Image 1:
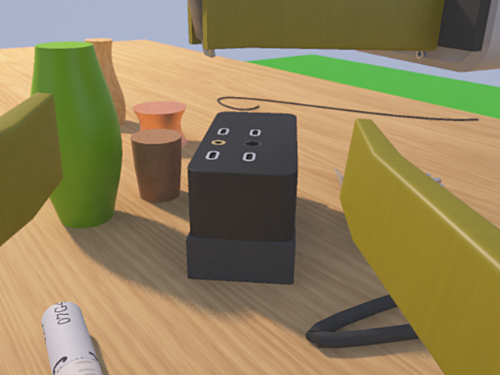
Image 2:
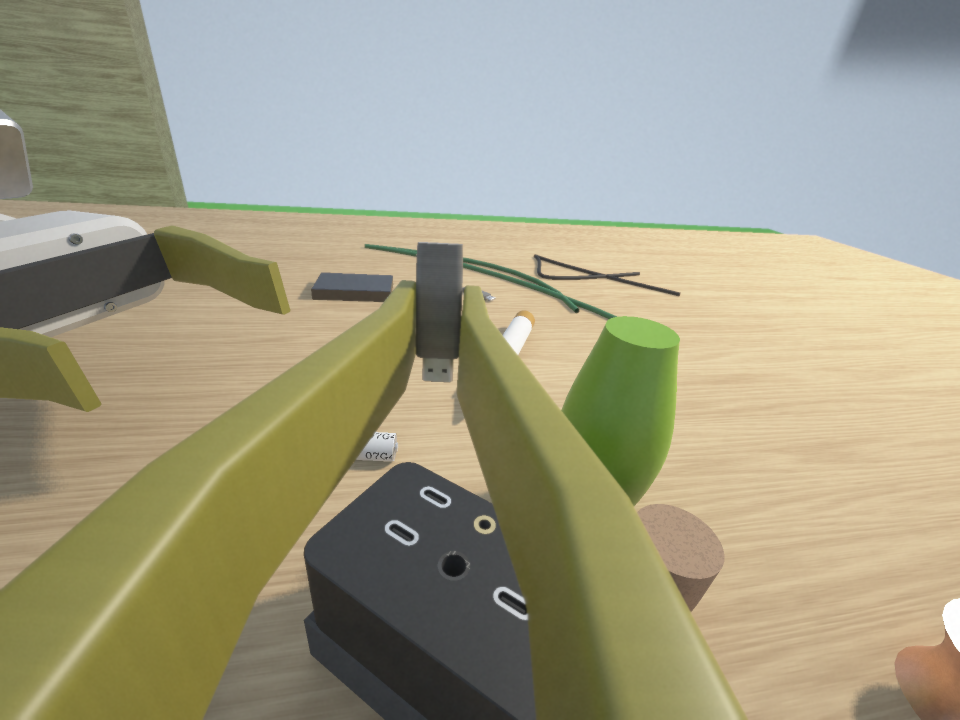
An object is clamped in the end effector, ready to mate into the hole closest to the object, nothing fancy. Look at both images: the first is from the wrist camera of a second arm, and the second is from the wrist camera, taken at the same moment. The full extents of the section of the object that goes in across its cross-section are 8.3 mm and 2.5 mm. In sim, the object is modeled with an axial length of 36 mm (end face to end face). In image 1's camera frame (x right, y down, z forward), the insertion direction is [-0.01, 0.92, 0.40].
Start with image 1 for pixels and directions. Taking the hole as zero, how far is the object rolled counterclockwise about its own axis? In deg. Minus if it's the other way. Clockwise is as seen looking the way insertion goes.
31
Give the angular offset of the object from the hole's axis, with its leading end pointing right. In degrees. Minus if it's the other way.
11
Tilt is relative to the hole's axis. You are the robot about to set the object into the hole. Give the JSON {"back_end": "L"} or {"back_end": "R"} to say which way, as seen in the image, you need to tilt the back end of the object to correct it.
{"back_end": "R"}
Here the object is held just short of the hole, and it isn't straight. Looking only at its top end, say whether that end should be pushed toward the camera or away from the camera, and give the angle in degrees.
Away from the camera, 7°
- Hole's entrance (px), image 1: (212, 155)
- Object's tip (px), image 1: (209, 55)
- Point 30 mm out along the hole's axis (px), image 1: (211, 87)
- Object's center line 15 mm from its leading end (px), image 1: (202, 17)
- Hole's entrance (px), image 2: (435, 496)
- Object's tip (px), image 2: (437, 380)
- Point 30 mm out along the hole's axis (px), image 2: (438, 421)
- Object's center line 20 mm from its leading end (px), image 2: (439, 307)
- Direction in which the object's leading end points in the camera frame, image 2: [-0.05, 0.96, 0.29]
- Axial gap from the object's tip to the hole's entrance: 43.2 mm
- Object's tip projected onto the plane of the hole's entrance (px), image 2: (432, 494)
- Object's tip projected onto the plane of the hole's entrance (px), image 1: (211, 156)
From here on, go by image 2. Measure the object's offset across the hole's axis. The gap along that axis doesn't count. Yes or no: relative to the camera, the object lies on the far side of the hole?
Yes
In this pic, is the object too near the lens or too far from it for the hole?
Too far
